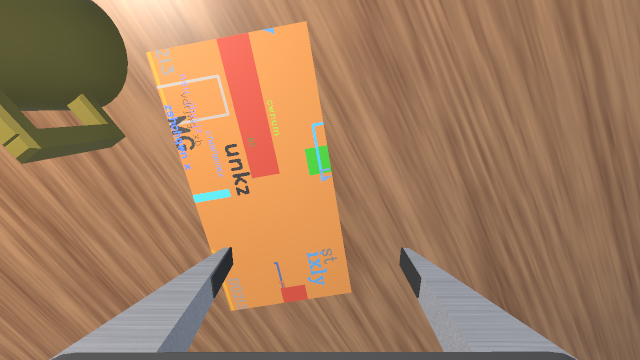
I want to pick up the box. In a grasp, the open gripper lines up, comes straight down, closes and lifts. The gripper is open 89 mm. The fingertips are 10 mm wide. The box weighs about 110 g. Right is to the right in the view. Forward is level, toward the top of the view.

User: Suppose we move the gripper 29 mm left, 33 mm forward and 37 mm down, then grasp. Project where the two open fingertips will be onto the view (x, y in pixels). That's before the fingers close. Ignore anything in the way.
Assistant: [200, 176] and [340, 177]

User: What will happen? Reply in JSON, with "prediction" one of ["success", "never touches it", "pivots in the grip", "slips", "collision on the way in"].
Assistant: {"prediction": "success"}

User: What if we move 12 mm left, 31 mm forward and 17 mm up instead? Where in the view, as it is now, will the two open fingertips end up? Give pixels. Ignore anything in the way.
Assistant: [185, 213] and [391, 214]

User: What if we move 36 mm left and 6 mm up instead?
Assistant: [158, 262] and [334, 262]

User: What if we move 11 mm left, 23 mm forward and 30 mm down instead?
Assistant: [227, 195] and [371, 196]

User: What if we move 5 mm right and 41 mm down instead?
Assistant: [259, 222] and [389, 222]

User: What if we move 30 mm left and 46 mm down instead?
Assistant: [210, 219] and [336, 219]

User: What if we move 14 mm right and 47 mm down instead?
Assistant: [274, 218] and [398, 218]

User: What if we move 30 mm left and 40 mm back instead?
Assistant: [186, 317] and [341, 317]
